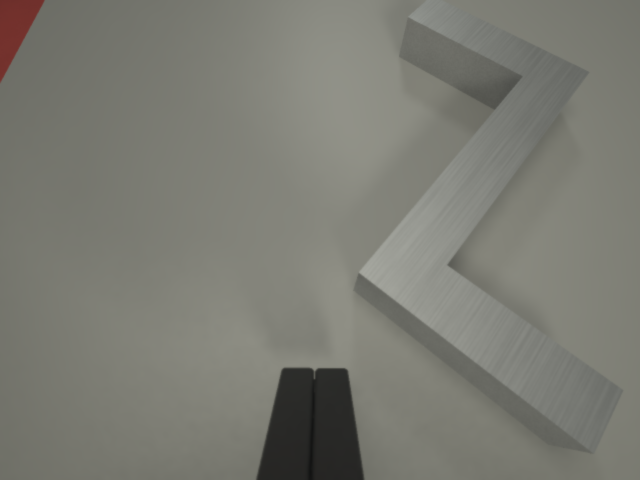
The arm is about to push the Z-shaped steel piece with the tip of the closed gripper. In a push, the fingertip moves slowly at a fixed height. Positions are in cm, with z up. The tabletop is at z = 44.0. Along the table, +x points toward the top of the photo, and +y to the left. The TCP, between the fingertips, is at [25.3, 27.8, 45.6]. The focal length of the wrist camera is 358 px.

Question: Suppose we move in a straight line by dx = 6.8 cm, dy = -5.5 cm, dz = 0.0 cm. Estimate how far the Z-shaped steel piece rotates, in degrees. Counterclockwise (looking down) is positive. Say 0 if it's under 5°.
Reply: 0
